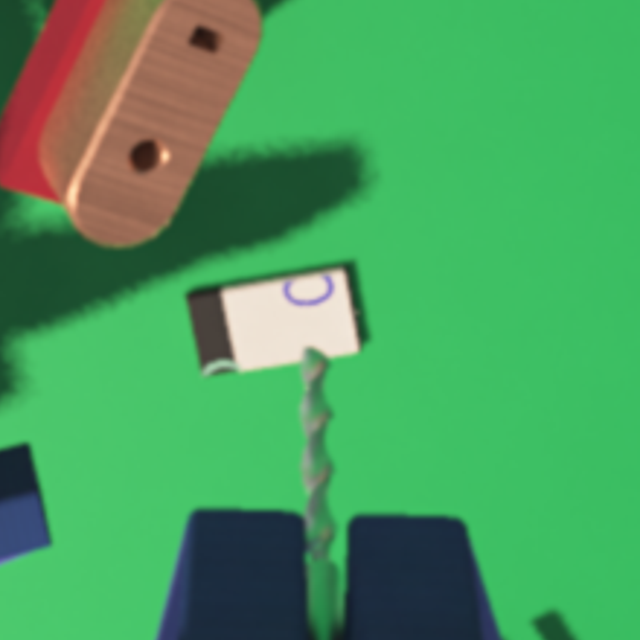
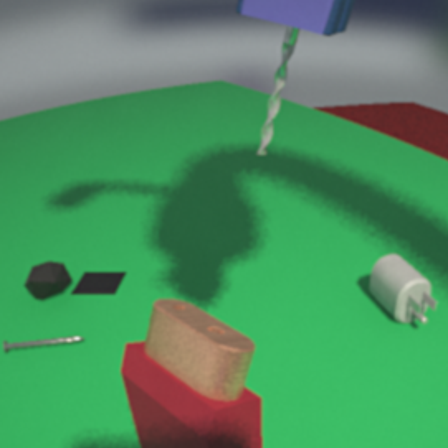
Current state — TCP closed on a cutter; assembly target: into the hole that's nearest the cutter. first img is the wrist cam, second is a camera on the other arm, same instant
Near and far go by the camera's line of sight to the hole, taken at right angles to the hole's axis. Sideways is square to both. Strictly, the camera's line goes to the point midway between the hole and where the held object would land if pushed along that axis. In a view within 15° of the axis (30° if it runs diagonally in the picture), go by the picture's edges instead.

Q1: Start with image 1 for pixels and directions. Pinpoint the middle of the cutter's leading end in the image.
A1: (316,354)

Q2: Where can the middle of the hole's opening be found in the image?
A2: (147,156)

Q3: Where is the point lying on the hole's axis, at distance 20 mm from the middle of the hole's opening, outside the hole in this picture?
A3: (193,220)

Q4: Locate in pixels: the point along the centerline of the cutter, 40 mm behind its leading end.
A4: (322,611)

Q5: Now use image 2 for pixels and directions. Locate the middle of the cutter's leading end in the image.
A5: (261,153)

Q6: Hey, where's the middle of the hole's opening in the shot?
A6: (215,329)

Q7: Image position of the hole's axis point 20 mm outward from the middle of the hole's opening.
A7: (231,270)

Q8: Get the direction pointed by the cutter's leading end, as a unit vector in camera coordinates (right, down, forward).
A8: [-0.23, 0.71, 0.66]

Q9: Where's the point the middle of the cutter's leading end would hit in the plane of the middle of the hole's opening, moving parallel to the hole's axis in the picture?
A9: (213,326)

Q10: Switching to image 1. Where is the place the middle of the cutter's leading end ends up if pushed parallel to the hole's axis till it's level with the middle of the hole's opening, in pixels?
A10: (159,144)

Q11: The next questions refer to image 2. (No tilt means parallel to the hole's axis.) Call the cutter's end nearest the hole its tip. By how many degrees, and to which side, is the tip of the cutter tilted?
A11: 2° to the right

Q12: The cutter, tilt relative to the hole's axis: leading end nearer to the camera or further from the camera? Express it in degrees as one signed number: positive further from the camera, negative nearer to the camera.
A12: 22

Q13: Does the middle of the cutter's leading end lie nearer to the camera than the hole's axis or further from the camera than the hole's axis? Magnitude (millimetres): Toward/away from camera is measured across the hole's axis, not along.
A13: further, 2.1 mm

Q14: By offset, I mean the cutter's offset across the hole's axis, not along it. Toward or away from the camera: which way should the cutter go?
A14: Toward the camera
